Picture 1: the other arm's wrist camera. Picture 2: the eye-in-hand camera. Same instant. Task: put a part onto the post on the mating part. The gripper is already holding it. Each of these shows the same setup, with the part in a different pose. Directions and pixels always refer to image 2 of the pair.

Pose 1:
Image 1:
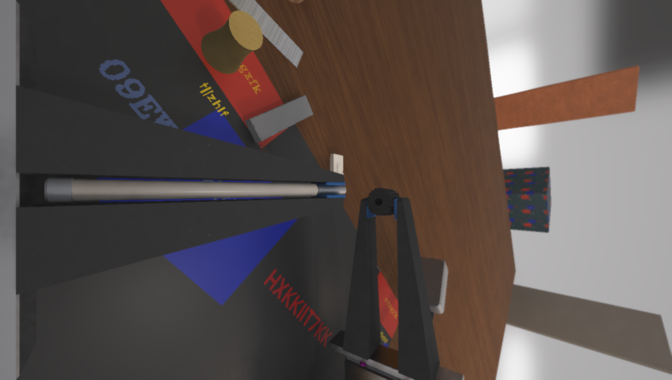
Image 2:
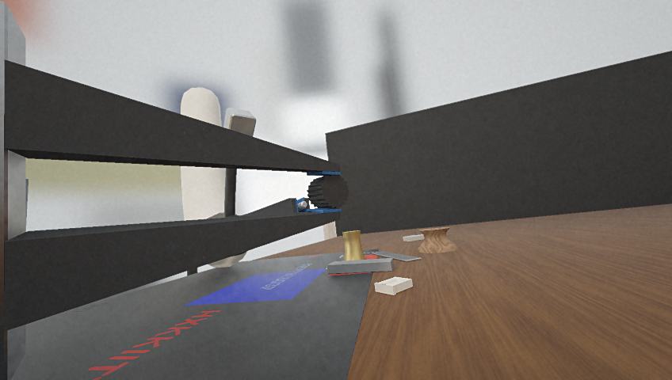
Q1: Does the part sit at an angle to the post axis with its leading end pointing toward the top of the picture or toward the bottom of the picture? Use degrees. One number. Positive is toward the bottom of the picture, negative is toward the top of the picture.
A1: -9

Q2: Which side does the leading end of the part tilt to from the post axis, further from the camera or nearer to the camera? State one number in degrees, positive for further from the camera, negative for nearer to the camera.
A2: 6

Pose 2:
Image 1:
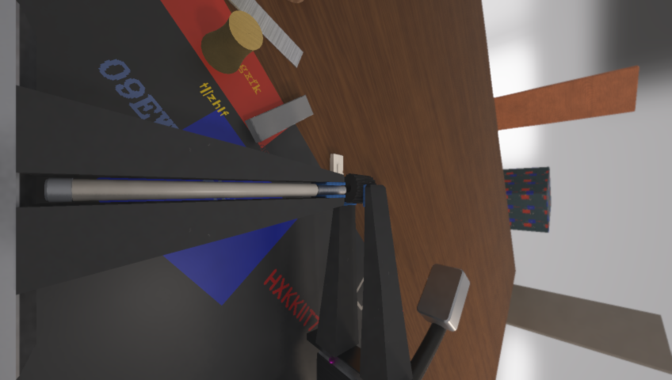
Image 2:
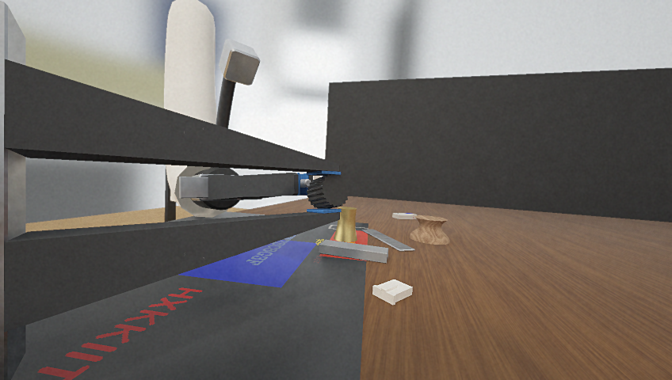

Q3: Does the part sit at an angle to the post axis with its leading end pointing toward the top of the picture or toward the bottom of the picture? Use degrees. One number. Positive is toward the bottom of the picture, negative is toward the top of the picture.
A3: 8

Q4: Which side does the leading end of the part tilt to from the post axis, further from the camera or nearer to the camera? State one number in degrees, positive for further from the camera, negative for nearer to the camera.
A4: 4

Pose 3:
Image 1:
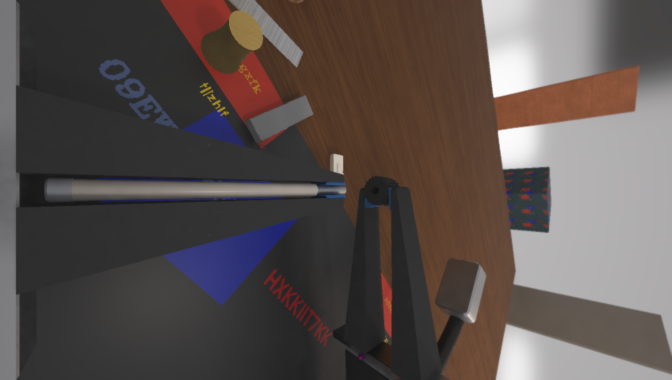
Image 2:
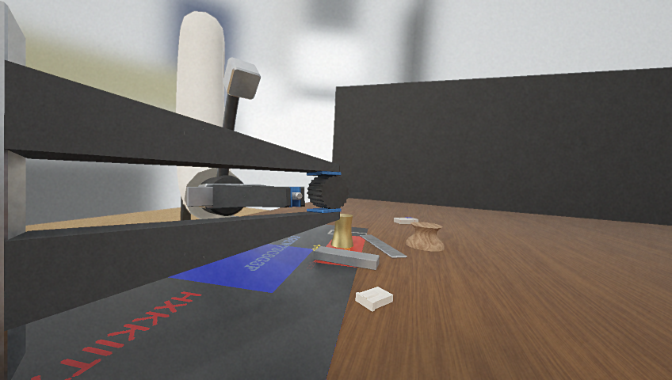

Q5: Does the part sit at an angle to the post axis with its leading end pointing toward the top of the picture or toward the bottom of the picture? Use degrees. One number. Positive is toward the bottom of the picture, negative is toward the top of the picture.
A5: -3

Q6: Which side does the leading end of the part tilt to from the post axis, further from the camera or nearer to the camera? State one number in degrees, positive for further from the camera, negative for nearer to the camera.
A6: 5

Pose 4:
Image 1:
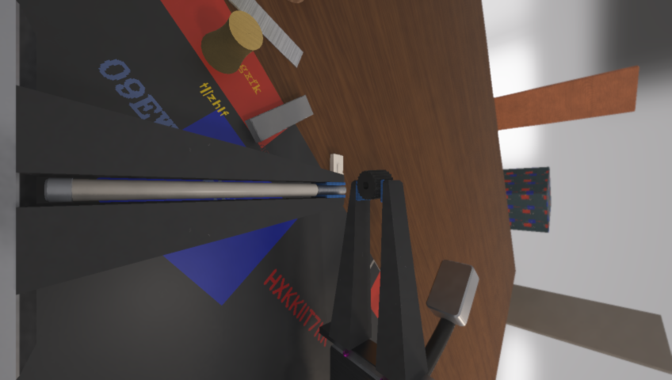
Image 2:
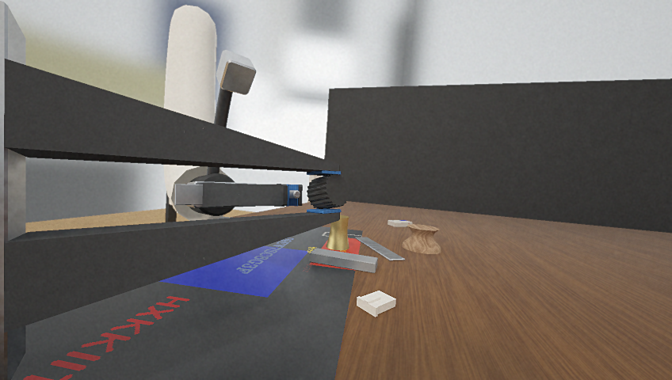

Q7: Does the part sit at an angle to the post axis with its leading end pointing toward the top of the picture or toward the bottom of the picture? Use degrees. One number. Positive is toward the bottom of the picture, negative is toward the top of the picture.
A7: 9

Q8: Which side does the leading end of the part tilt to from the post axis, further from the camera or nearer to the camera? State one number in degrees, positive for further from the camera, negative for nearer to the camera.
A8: -5
